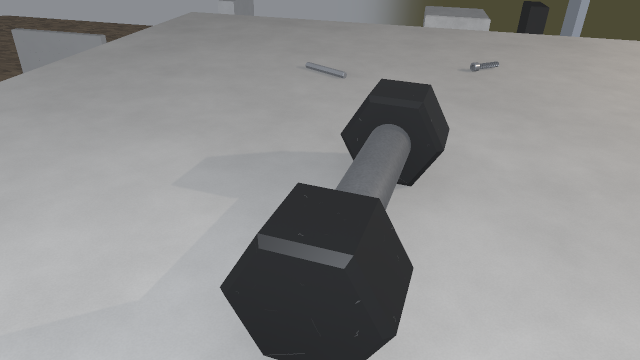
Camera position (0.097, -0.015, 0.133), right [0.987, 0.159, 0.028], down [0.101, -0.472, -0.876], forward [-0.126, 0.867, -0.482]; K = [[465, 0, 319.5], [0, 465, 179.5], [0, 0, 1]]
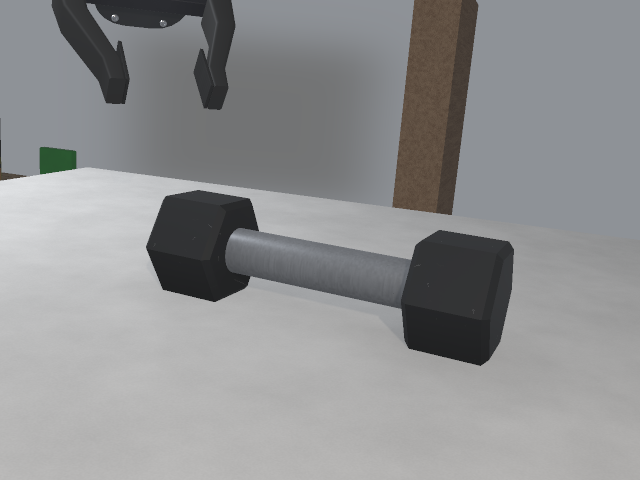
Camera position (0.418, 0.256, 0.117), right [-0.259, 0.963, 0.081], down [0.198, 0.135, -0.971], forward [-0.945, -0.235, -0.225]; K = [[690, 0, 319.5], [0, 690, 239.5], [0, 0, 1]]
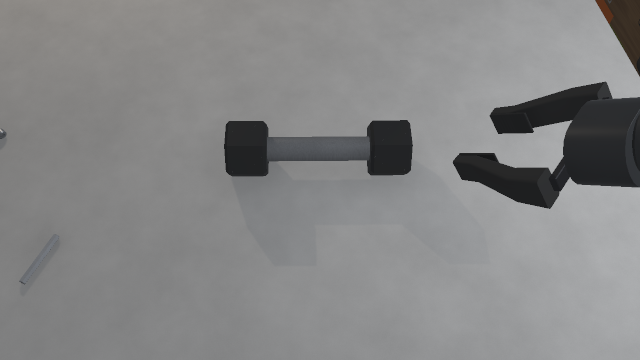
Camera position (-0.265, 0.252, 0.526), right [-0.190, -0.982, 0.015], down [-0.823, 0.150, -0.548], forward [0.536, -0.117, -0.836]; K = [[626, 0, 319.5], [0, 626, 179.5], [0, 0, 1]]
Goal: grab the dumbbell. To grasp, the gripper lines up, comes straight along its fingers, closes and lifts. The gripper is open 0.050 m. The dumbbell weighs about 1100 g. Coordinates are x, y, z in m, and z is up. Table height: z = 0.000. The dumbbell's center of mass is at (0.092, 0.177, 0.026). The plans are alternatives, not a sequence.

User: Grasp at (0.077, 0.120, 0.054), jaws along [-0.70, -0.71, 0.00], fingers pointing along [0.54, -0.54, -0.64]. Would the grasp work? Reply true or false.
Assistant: false

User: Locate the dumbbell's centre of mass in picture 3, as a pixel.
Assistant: (318, 148)

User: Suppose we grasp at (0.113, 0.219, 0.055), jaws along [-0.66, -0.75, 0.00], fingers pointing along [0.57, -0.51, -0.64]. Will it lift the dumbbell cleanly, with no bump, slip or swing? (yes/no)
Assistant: no
